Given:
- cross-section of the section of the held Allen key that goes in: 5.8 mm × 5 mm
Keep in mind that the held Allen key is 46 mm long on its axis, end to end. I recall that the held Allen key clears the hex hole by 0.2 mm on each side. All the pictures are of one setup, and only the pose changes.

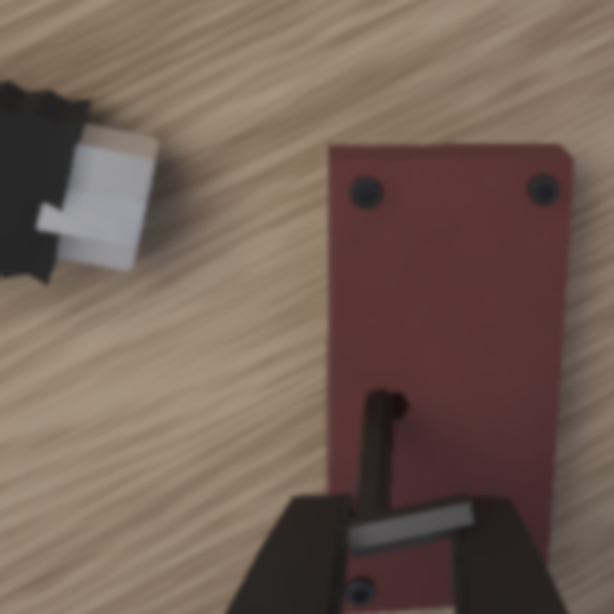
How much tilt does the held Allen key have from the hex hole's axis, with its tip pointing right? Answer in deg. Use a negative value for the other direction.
8.4
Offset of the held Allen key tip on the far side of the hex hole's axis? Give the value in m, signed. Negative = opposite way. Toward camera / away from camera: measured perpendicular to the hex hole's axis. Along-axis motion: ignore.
-0.0021
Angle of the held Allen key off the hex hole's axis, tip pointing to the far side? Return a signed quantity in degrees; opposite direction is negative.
2.4
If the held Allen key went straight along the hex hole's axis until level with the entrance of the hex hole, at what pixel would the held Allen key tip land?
(379, 400)
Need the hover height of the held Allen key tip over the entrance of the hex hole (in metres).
0.0005 m

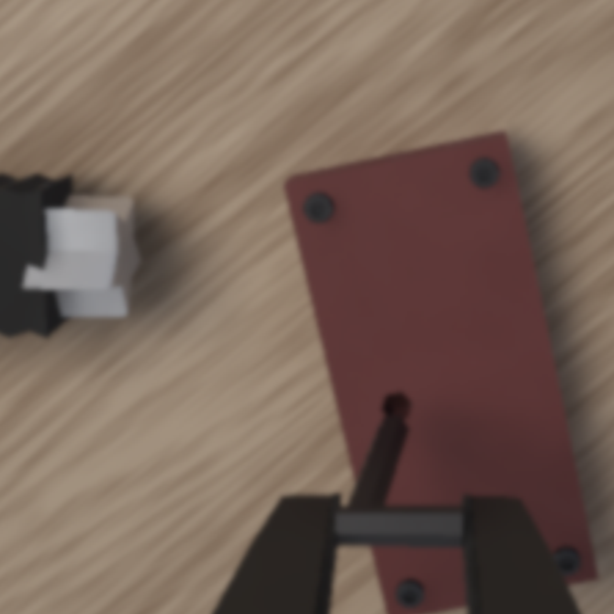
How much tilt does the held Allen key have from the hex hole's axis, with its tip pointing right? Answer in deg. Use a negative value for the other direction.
4.3
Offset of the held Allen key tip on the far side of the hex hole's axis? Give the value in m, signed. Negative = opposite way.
-0.0002
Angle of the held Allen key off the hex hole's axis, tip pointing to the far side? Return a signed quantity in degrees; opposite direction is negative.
1.4
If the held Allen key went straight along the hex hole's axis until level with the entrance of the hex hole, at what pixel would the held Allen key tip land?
(396, 405)
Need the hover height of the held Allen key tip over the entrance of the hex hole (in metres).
0.0117 m

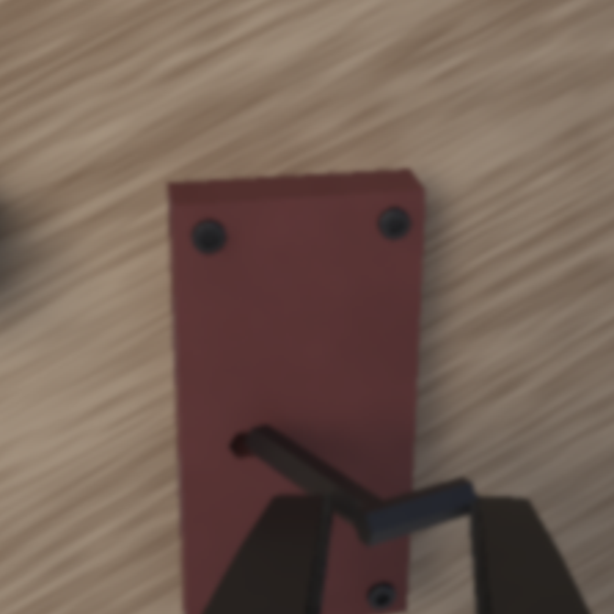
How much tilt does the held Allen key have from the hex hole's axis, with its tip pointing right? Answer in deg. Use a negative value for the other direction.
-17.6
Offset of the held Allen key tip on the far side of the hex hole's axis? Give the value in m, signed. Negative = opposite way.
-0.0009
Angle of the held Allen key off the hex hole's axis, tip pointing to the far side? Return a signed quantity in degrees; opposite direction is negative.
10.0
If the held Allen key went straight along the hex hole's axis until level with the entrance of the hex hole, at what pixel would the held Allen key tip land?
(258, 435)
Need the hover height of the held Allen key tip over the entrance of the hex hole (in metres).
0.0010 m

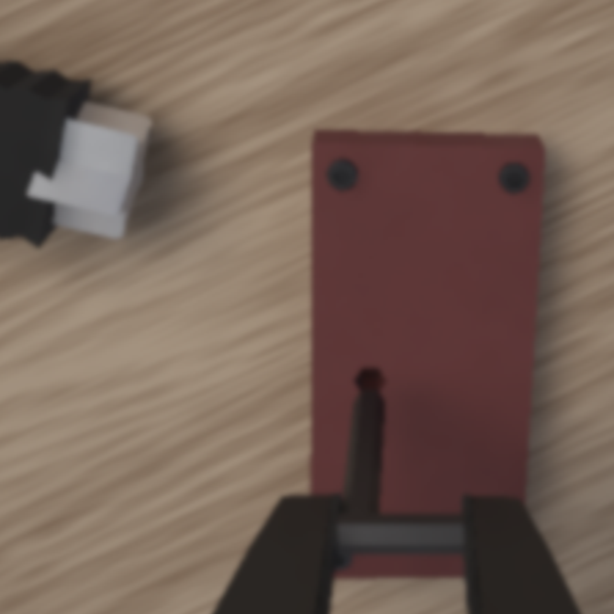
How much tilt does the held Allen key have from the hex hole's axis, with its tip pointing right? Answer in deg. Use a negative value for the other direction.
1.7
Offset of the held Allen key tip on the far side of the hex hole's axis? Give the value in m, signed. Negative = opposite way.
-0.0018
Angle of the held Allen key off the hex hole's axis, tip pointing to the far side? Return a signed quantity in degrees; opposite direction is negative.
0.0
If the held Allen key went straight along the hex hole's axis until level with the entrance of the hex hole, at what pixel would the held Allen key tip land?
(370, 372)
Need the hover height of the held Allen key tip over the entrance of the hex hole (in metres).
0.0122 m
